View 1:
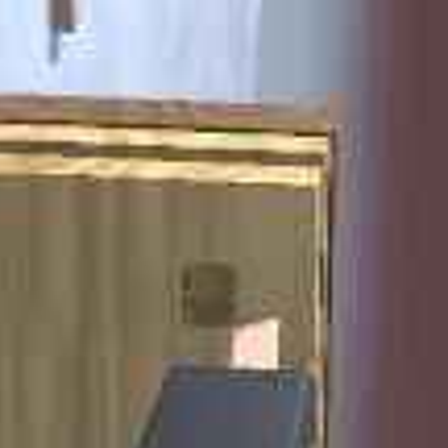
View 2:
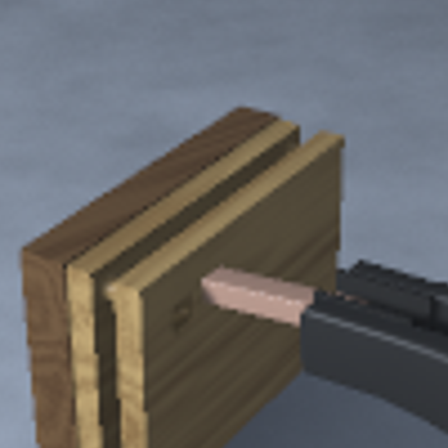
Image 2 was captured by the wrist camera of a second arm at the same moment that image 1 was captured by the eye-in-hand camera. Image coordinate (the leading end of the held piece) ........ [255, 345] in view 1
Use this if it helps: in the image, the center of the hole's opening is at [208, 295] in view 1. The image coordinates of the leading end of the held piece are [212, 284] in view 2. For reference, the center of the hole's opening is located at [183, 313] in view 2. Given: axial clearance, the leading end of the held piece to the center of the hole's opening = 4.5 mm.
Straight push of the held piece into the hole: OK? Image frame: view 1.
Not yet. Swing the held piece's rear end 5 degrees left, pivoting on its tip. Twist it 3 degrees counterclockwise, as seen from its rear end. Move the held piece 7.3 mm left and 2.0 mm closer to the camera. Then slide it straight in.
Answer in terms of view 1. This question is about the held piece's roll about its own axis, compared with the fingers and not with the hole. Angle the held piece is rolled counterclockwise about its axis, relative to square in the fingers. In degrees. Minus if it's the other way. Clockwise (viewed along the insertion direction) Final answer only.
-3
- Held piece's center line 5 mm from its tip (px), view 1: [254, 364]
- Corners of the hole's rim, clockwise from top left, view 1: [182, 263], [233, 266], [233, 327], [182, 325]
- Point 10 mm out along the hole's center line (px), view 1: [194, 332]
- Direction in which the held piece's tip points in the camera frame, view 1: [-0.06, -0.22, 0.97]
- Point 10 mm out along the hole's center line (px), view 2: [224, 327]
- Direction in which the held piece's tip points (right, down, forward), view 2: [-0.85, -0.19, 0.50]
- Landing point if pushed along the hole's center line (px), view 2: [194, 278]
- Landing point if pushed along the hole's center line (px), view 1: [260, 328]
